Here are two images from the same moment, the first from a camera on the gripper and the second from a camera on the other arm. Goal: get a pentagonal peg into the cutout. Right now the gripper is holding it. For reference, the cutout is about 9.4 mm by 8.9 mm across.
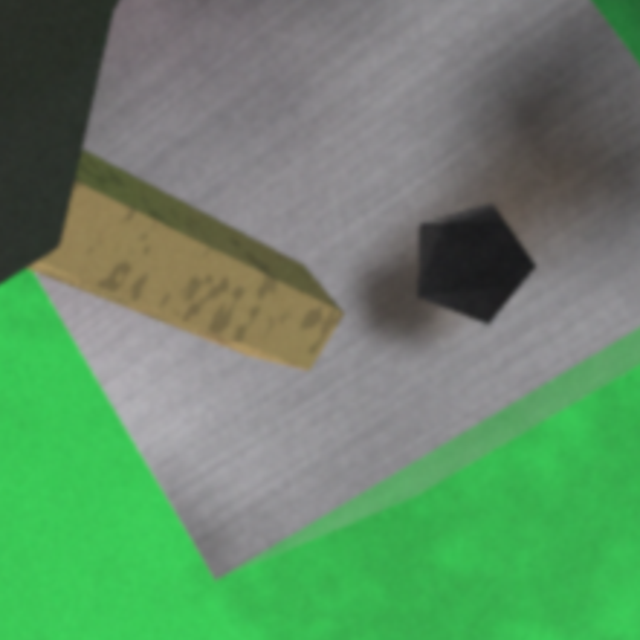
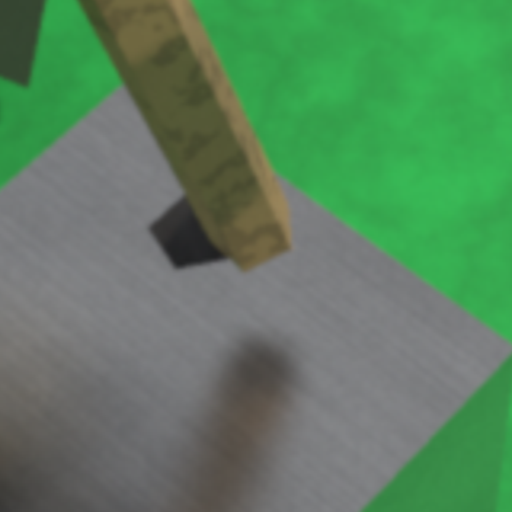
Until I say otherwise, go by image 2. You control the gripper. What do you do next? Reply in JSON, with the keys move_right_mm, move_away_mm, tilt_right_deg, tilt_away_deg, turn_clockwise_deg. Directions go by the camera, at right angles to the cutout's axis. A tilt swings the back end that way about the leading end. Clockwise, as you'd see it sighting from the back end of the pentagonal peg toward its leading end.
{"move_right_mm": -5.6, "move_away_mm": 8.8, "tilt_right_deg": 13, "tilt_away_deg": 3, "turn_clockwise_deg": 9}
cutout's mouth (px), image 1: [470, 262]
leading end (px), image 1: [290, 319]
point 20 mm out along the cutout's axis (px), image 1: [384, 270]
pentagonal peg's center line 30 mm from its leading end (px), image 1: [101, 233]
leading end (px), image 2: [254, 232]
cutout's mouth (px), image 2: [196, 231]
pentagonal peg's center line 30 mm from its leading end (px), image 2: [164, 59]
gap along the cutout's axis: 12.3 mm
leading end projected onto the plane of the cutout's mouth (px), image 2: [258, 302]
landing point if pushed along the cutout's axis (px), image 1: [347, 311]
